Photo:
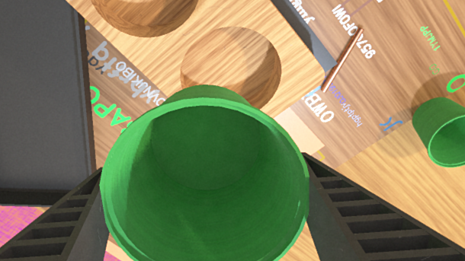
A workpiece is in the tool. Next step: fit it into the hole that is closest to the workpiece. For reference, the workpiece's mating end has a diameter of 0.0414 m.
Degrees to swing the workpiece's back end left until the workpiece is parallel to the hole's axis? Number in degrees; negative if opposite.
-1

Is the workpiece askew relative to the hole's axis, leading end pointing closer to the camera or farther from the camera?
farther

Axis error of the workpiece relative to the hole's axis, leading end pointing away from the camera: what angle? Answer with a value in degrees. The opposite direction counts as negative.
13

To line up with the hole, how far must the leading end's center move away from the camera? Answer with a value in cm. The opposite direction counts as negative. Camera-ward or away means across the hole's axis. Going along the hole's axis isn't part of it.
0.38

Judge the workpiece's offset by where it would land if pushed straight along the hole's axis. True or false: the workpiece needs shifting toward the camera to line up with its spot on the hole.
False
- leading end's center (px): [205, 140]
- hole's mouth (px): [230, 75]
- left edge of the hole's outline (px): [180, 83]
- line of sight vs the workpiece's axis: 21°
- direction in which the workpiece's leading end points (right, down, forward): [0.02, -0.31, 0.95]
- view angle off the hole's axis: 26°
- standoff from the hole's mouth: 5.82 cm
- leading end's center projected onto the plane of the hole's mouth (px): [200, 73]
